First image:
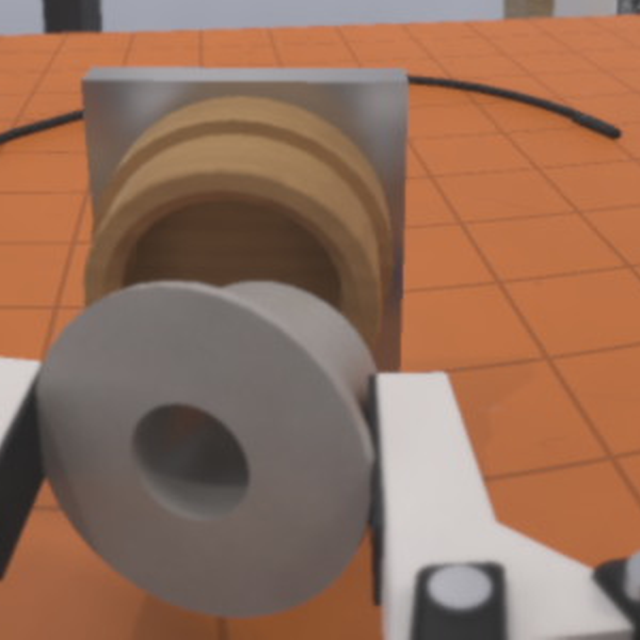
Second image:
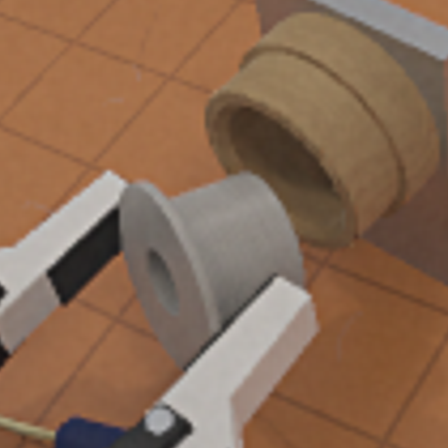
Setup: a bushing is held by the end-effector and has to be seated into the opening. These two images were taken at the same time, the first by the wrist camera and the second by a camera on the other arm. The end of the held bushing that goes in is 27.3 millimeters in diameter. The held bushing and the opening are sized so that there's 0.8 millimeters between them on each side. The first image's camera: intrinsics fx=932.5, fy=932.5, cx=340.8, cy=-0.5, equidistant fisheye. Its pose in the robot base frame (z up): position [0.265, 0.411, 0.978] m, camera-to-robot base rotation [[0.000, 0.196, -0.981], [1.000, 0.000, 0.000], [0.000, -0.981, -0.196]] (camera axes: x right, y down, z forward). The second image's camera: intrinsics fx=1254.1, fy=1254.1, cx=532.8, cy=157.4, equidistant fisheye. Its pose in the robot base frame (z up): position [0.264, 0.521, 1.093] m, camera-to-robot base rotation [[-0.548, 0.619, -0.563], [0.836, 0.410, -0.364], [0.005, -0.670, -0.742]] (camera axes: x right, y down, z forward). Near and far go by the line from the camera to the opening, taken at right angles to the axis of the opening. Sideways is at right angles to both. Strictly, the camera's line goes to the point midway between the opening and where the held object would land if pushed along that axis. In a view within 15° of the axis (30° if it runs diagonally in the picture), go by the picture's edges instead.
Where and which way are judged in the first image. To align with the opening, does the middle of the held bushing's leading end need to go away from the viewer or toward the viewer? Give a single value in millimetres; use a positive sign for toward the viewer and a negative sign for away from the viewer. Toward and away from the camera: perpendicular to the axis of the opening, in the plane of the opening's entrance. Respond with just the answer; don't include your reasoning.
+4
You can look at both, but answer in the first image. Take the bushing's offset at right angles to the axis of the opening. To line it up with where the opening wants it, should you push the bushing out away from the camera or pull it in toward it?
Pull in
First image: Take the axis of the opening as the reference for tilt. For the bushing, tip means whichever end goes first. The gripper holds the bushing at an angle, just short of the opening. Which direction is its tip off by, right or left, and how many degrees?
Right, 19.5 degrees
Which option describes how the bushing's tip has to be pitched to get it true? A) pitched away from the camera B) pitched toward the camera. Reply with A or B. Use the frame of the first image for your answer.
B
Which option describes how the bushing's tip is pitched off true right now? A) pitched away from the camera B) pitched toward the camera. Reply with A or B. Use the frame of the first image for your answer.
A
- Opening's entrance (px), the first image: (229, 308)
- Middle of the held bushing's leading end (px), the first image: (270, 390)
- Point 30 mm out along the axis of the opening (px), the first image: (197, 456)
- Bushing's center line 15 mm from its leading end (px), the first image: (217, 438)
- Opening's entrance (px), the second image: (277, 174)
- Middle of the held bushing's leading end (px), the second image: (266, 242)
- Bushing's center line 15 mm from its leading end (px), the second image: (195, 269)
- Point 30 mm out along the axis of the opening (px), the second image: (170, 279)
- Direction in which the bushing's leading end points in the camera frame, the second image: [0.76, -0.30, 0.58]
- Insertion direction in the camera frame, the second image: [0.55, -0.62, 0.56]
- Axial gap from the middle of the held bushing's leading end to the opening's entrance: 11 mm
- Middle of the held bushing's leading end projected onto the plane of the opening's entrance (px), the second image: (304, 204)
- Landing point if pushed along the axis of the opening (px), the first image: (275, 341)
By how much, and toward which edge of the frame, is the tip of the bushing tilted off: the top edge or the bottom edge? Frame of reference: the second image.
22.0° toward the bottom edge
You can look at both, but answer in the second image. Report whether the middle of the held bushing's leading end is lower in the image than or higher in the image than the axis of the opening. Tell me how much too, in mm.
Lower, 7 mm
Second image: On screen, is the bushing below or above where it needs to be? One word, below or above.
below
